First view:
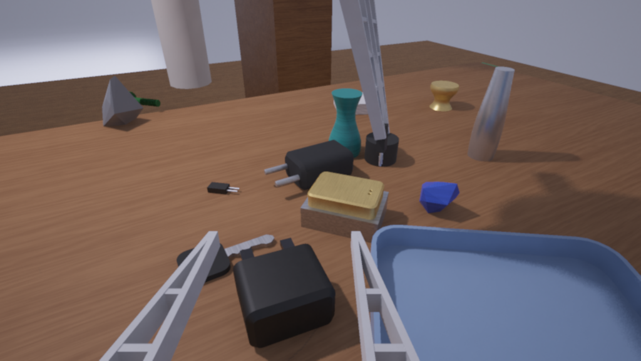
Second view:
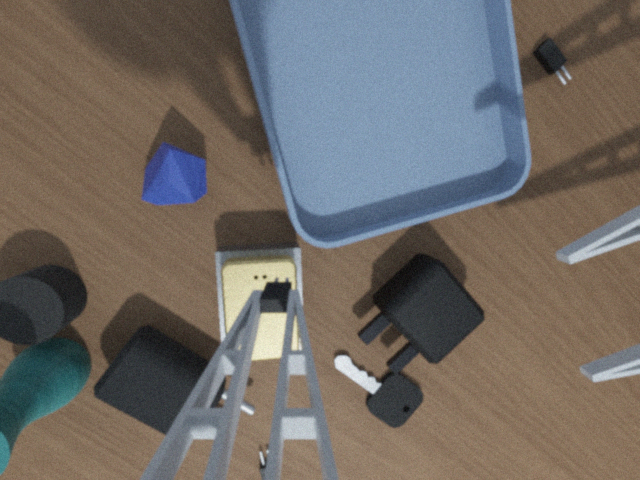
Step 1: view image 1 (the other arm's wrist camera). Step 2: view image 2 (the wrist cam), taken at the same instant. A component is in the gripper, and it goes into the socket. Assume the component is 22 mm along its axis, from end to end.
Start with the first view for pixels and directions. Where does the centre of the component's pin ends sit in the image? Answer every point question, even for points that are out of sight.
(380, 164)
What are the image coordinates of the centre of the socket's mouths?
(370, 192)
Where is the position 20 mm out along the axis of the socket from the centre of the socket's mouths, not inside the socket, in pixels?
(372, 163)
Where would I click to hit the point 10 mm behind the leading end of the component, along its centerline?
(381, 147)
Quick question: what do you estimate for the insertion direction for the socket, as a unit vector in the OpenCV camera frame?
[-0.01, 0.84, 0.54]
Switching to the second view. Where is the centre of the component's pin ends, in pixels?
(282, 278)
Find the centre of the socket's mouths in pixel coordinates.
(260, 277)
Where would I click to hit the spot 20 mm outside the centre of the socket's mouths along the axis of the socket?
(260, 292)
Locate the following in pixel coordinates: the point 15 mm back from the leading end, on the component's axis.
(277, 296)
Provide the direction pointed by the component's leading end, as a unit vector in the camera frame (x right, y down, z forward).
[0.00, -0.24, 0.97]
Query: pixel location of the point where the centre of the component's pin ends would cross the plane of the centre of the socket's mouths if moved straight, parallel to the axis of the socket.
(278, 262)
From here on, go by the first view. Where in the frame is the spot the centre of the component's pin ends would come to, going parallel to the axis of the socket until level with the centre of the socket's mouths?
(376, 200)
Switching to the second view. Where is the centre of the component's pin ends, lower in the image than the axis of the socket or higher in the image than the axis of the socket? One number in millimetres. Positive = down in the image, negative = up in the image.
-5.8
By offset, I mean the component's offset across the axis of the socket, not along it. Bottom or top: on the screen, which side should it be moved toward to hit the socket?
bottom
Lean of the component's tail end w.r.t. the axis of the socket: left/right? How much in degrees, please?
9° left
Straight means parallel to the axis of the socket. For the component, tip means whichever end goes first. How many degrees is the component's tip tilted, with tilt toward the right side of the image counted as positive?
9°
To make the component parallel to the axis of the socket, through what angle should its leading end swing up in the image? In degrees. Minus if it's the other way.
-4
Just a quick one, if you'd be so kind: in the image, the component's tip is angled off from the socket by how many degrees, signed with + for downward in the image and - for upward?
-4°
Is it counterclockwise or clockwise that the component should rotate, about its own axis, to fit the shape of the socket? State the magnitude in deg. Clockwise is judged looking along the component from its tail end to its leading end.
1° counterclockwise
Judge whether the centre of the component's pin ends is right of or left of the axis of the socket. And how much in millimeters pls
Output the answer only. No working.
7.6 mm right
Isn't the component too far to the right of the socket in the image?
Yes
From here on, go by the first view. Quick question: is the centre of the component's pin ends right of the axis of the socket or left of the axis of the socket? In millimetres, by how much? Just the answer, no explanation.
4.4 mm right
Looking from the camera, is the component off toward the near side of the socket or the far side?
Near side
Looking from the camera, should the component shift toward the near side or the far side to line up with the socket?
Far side
